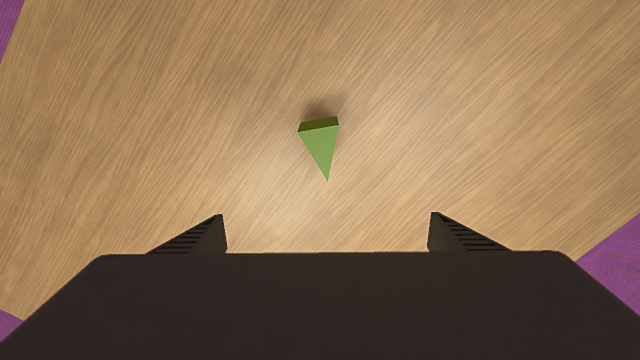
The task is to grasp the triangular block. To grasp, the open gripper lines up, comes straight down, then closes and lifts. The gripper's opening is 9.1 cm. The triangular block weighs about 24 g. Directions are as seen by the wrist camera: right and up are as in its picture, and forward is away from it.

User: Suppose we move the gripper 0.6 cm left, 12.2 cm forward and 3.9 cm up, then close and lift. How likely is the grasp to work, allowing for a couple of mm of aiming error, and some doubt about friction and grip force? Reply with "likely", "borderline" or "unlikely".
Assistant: likely

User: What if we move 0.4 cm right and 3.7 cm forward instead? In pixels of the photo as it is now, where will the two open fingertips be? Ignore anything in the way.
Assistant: [252, 220] and [413, 219]

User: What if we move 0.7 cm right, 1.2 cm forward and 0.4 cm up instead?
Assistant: [247, 219] and [435, 217]
